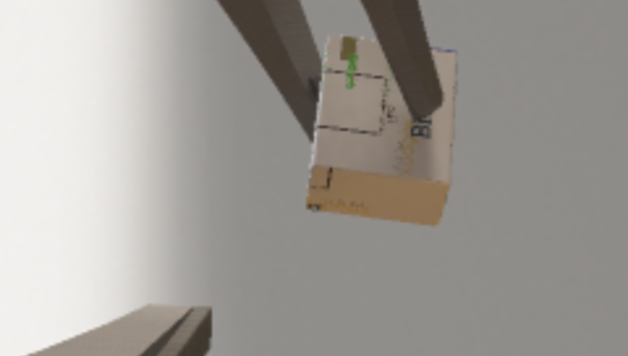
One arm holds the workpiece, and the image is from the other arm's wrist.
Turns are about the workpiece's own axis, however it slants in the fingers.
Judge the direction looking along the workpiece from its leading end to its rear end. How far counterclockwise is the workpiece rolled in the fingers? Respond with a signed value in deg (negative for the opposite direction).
27
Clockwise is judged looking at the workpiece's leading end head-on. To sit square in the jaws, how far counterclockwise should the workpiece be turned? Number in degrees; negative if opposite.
-27
